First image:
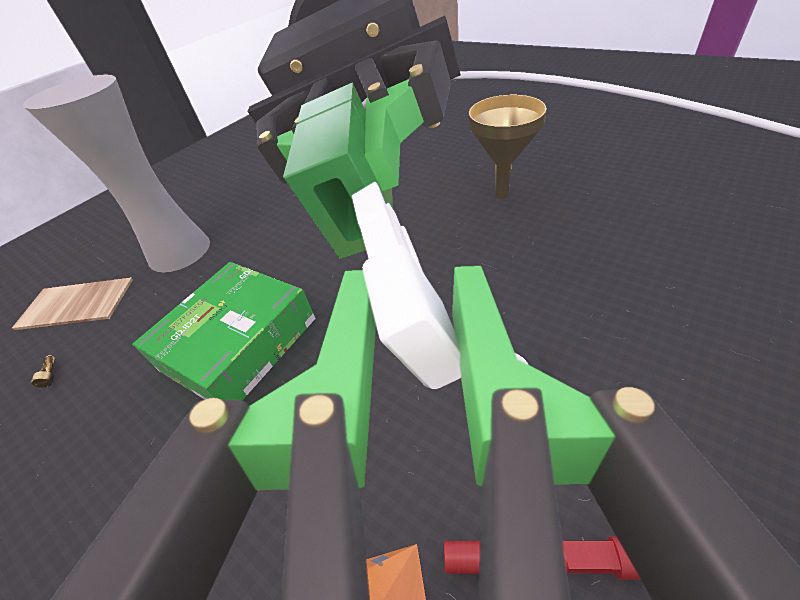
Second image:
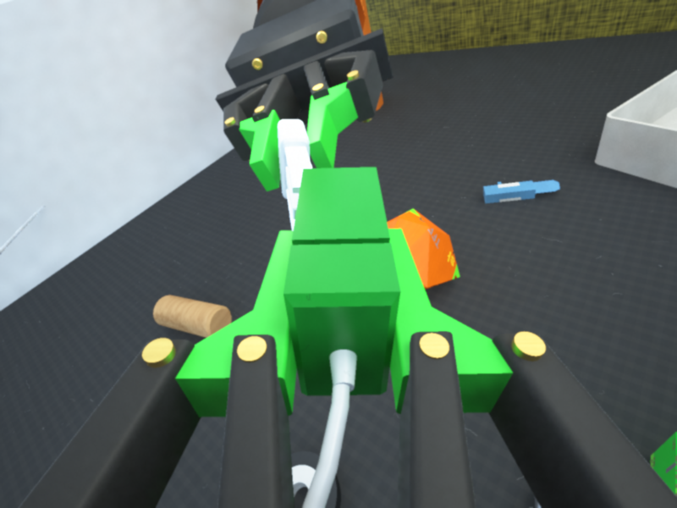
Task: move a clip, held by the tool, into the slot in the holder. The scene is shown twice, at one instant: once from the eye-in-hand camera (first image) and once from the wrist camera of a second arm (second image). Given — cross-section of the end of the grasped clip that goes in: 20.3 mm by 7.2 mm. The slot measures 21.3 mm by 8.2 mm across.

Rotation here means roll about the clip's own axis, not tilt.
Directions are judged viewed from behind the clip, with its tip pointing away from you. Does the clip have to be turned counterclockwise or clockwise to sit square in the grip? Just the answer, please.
clockwise
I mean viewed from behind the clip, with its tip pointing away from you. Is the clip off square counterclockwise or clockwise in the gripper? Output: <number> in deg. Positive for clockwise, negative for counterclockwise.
-24.1
